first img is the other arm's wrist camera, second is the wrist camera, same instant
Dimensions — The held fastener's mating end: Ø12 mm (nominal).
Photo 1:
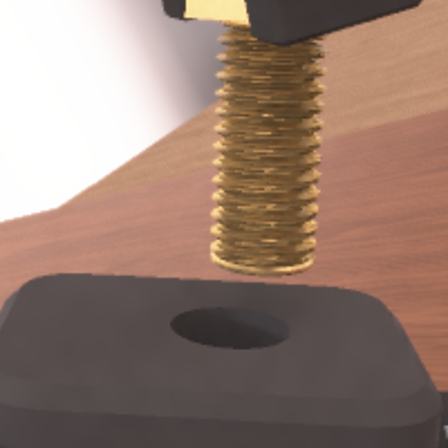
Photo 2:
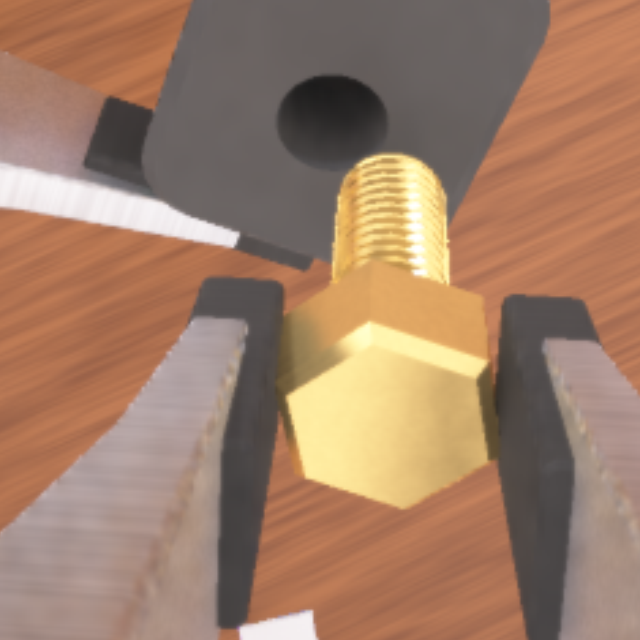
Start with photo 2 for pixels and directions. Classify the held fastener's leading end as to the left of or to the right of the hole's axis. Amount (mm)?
Right, 7 mm

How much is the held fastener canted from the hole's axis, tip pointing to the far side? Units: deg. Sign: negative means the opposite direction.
1

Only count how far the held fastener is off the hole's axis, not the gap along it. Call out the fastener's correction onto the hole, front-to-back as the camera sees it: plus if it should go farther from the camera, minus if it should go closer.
-6 mm

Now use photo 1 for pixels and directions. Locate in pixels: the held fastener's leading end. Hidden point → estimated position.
(262, 261)

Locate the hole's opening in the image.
(230, 327)

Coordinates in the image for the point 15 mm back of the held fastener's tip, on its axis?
(268, 129)

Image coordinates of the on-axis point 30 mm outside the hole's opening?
(249, 39)

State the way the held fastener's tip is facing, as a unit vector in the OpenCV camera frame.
[-0.02, 0.97, 0.26]

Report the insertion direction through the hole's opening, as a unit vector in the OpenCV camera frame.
[-0.05, 0.97, 0.25]

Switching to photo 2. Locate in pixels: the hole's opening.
(332, 123)

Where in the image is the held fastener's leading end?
(391, 196)

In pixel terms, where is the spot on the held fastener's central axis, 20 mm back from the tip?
(389, 306)

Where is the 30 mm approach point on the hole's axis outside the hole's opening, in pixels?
(317, 289)

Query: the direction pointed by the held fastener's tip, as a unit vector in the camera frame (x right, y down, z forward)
[0.07, -0.46, 0.88]

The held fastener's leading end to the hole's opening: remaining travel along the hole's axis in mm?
5 mm

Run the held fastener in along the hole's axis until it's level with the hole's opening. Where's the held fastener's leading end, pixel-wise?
(391, 172)

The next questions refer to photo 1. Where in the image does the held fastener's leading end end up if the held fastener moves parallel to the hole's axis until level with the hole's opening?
(259, 302)

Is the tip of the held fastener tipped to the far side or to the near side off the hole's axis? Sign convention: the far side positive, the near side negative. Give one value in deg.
1
